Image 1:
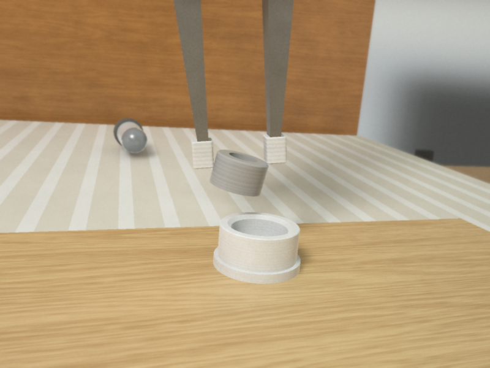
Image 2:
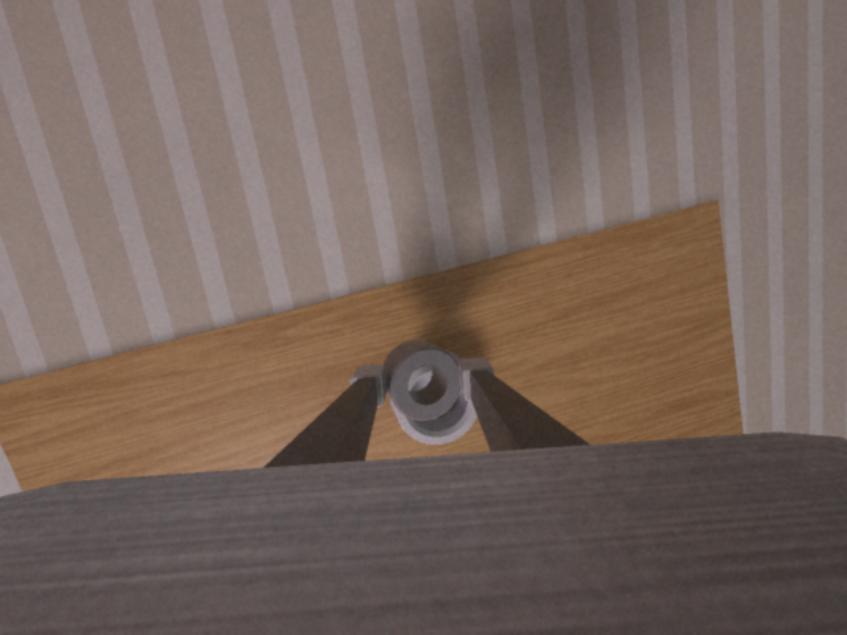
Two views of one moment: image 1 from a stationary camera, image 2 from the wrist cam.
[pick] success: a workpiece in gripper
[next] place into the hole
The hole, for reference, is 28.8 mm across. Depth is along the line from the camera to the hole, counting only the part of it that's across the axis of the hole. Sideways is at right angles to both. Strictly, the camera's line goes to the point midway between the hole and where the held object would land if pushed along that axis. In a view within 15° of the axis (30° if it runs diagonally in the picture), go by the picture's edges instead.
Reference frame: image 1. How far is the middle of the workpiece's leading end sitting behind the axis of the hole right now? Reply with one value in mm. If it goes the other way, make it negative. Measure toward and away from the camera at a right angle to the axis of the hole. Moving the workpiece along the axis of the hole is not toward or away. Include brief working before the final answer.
Image 1: leading end at (235, 186), hole at (259, 224)
Image 2: leading end at (414, 373), hole at (438, 403)
Let g be the gap along the axis, d the offset away from image 1's camera, and s the offset to the right in image 1
s ≈ -14.5 mm
In image 1 it looks 18.6 mm out along the axis: 0.95 g + 0.33 d + 0.01 s = 18.6
In image 2 it looks -15.5 mm out along the axis: 0.4 g - 0.79 d + 0.47 s = -15.5
Solving: g = 13.5 mm, d = 17.8 mm
Final answer: 17.8

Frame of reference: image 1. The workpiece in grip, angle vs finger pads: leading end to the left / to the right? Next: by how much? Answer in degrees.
Left, 18 degrees

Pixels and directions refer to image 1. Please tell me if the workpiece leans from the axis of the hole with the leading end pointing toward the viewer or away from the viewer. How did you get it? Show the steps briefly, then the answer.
If it were straight, the workpiece would be seen about 75° from end-on
It's seen about 77° from end-on
Its back end leans 77 - 75 = 2° away from the viewer, so its leading end points toward the viewer
Final answer: Toward

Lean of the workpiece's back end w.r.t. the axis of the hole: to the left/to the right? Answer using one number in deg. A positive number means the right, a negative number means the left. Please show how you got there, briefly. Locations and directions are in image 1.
Leading end at (235, 186)
10 mm back along its center line: (239, 169)
If it were straight, that would be at (236, 168)
The difference has a component of 3.6 px to the right
At about 1.9 px/mm, that's 3.6 / 1.9 = 1.9 mm
Its back end leans asin(1.9 / 10) = 11° that way, so its leading end points to the left
Final answer: 11
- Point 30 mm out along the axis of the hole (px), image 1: (265, 166)
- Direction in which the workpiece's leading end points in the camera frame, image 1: [-0.27, 0.94, 0.22]
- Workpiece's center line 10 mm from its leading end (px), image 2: (422, 379)
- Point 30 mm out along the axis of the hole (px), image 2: (453, 433)
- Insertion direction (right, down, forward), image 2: [-0.14, -0.13, 0.98]
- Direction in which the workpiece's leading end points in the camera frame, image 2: [-0.32, -0.11, 0.94]
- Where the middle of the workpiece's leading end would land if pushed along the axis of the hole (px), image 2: (411, 364)
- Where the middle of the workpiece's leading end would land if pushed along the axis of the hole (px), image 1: (233, 211)
